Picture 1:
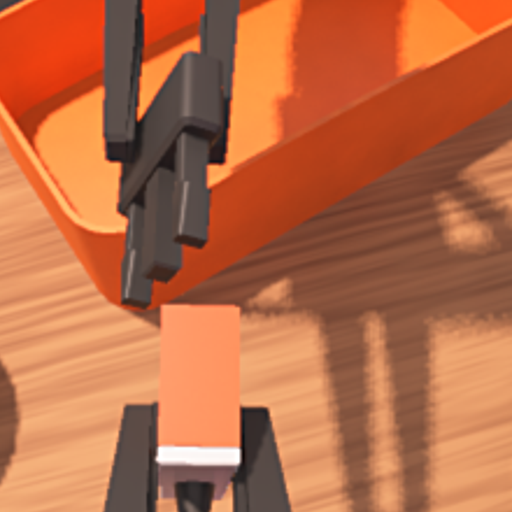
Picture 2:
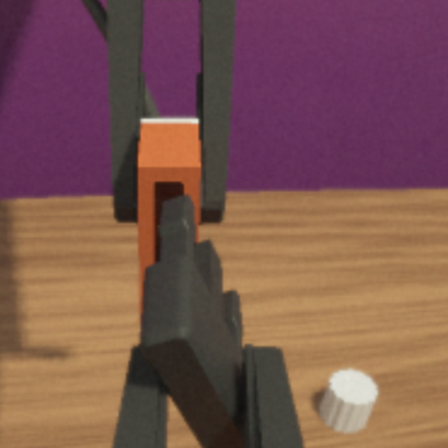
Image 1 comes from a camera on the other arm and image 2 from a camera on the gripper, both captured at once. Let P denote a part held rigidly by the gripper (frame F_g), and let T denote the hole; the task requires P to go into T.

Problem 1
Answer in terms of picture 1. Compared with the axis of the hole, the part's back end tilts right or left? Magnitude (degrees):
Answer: Right, 1 deg

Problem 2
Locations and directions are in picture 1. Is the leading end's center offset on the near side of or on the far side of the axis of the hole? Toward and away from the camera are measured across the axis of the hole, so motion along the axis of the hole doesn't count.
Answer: Near side

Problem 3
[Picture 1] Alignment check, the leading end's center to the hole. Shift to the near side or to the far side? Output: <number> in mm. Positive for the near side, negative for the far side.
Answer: -6

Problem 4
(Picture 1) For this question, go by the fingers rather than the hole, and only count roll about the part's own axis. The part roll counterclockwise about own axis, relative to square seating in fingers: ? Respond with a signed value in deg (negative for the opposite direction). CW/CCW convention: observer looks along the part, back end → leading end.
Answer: 23

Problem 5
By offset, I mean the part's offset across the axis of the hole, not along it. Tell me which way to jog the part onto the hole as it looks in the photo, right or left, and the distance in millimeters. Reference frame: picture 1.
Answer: Right, 6 millimeters

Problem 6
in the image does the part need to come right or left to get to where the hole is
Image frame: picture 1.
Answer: right

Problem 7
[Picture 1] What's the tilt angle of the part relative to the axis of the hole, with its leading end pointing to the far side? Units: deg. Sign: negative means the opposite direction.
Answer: -7

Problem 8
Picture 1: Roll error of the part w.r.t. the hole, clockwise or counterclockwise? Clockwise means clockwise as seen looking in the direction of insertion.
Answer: Counterclockwise
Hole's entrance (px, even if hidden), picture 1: [196, 344]
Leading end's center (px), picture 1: [161, 274]
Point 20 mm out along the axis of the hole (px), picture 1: [198, 238]
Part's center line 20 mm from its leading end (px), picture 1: [165, 179]
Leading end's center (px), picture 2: [202, 252]
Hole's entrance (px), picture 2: [168, 249]
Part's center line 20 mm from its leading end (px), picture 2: [203, 328]
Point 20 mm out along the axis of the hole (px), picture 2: [167, 308]
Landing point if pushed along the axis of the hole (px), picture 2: [201, 225]
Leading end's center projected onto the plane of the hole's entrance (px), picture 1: [159, 332]

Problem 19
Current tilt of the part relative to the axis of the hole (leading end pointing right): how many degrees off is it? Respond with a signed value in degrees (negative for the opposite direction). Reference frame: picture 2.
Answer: 1

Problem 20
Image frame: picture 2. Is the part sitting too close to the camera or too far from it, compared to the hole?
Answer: Too close

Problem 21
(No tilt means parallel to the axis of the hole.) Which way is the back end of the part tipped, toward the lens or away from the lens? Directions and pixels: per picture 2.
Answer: Away from the lens

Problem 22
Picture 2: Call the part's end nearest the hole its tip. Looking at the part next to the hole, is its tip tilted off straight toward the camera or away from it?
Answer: Its tip is tilted off toward the camera.
